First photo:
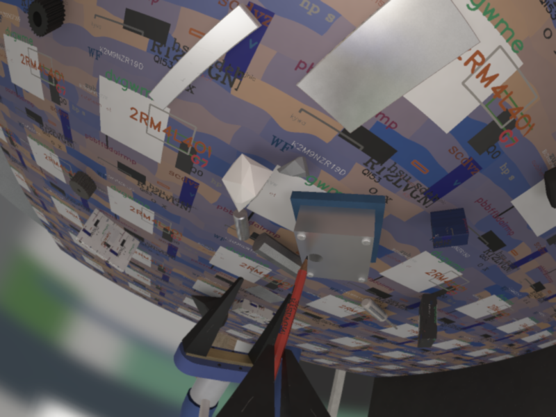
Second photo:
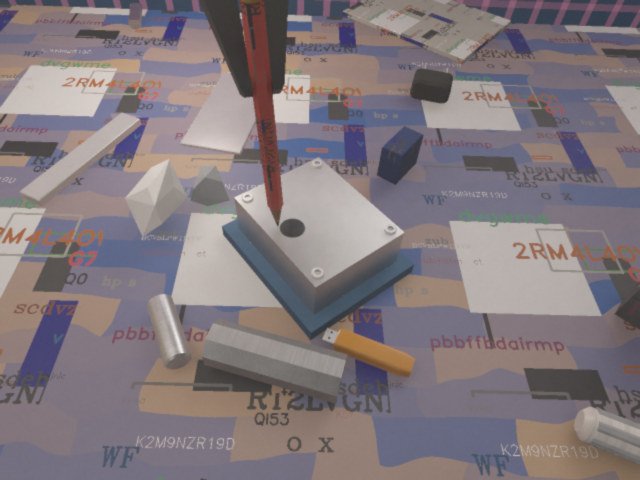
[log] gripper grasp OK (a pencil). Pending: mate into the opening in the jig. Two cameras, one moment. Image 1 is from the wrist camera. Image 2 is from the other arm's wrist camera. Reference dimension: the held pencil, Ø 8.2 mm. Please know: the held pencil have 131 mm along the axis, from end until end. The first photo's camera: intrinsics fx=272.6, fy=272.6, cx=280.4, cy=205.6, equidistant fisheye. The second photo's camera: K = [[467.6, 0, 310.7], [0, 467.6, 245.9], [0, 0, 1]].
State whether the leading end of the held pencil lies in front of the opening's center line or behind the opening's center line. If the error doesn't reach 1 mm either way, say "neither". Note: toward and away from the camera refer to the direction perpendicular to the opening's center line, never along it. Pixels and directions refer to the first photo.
In front

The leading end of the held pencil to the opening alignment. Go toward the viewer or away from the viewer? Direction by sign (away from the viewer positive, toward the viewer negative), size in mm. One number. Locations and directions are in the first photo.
3.5

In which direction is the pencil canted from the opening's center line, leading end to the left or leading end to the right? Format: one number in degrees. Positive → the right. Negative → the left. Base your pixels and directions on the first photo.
3

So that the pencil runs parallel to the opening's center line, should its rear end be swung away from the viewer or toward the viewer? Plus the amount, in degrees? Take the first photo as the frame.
1° away

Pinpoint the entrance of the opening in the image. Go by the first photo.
[315, 258]

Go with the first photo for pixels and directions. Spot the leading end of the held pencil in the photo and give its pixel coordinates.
[307, 255]

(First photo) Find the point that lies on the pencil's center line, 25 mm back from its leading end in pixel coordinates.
[299, 281]

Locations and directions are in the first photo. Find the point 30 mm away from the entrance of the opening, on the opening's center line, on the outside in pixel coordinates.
[308, 289]

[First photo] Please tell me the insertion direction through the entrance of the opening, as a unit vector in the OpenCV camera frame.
[0.24, -0.75, 0.62]

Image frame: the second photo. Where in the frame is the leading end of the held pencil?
[277, 225]

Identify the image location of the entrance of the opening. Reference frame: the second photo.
[292, 227]

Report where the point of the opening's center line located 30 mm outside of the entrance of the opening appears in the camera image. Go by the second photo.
[292, 187]

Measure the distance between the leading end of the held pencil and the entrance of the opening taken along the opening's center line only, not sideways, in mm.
1.4

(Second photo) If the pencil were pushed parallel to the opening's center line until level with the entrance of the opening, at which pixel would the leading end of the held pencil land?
[277, 227]

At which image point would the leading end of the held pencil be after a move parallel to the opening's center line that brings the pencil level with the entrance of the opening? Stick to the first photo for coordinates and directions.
[307, 254]

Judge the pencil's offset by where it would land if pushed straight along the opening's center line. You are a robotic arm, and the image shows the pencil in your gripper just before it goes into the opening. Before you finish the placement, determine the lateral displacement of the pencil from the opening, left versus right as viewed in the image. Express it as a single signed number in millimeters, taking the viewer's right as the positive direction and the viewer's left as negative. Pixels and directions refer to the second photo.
-7.9 mm

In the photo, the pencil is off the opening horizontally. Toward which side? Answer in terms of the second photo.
The left side
